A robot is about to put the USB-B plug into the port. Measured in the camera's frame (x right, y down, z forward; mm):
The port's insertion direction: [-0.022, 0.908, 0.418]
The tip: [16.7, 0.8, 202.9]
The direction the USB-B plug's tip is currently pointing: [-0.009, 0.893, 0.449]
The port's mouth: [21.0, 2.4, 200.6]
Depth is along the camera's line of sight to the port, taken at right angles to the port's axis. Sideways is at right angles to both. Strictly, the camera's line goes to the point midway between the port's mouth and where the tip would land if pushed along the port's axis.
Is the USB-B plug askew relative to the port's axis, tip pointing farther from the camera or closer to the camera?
Farther
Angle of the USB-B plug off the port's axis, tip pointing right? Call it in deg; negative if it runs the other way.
1
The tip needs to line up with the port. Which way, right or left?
Right
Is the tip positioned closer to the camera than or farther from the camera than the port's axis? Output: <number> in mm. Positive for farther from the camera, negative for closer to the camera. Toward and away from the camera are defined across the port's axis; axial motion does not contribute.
2.2
